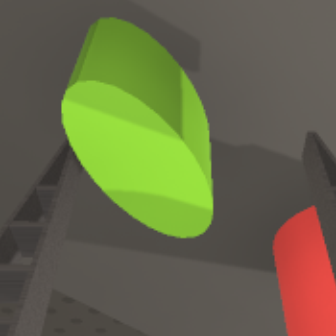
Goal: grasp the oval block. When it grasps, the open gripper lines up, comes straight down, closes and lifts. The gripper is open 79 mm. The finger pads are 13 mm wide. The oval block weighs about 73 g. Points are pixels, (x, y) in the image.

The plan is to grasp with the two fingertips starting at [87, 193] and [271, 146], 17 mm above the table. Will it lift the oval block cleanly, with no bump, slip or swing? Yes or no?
Yes
